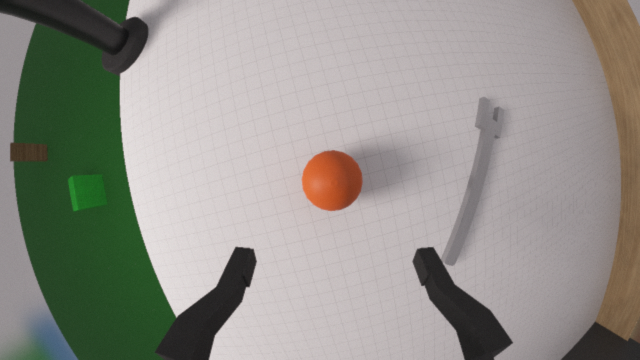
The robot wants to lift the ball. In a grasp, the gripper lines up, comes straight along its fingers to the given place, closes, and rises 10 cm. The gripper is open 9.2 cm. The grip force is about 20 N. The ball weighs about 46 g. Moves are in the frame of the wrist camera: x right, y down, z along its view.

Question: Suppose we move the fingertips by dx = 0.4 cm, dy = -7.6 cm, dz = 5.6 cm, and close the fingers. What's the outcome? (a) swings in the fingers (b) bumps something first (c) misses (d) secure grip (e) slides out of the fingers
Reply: c

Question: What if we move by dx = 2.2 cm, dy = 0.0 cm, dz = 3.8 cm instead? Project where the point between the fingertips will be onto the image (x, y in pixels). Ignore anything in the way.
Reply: (363, 239)

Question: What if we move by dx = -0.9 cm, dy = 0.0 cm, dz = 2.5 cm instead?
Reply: (321, 245)
